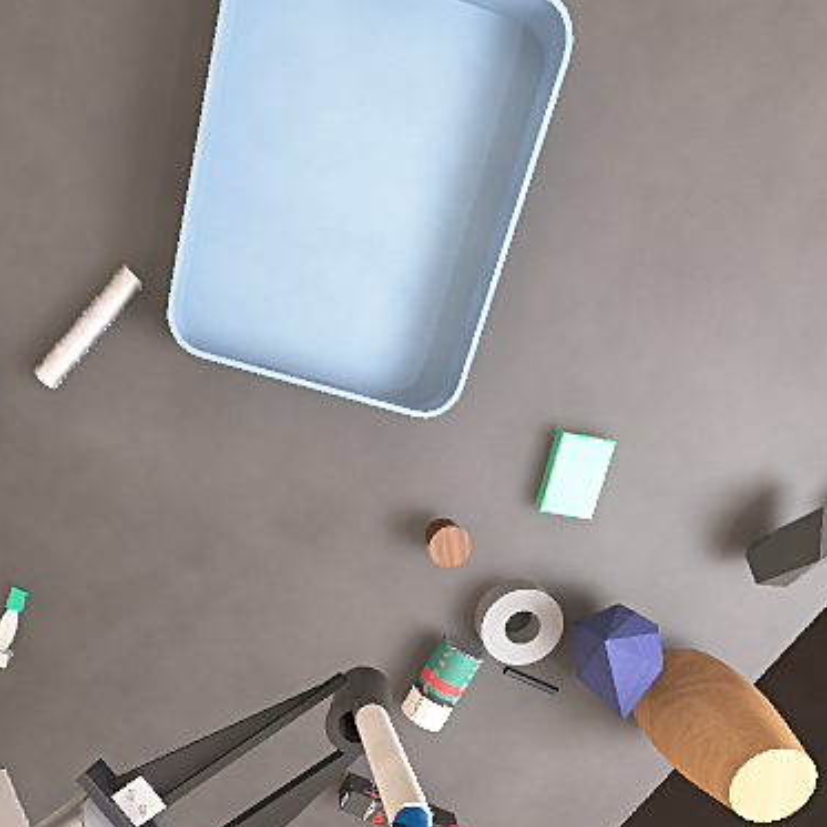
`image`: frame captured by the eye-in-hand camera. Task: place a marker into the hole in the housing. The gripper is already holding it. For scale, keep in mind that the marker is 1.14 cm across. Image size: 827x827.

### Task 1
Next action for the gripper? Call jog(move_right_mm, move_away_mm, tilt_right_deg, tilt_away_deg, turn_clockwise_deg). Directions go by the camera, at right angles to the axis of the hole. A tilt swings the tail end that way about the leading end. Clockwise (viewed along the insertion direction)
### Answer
jog(-2.8, 8.6, -12, 1, 0)
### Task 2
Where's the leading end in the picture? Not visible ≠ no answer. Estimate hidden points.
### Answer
x=367, y=708
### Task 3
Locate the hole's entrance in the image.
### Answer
x=355, y=726
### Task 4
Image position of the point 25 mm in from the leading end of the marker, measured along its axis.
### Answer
x=378, y=736
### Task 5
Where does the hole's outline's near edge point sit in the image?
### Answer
x=359, y=710
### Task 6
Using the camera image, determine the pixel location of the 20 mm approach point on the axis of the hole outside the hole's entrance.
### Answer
x=351, y=747
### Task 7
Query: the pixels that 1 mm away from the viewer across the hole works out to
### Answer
2.5
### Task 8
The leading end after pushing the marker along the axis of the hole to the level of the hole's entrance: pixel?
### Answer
x=367, y=707
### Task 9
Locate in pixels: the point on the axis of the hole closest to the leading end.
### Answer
x=355, y=728
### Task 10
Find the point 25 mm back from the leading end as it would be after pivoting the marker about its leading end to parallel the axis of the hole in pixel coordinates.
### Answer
x=362, y=734
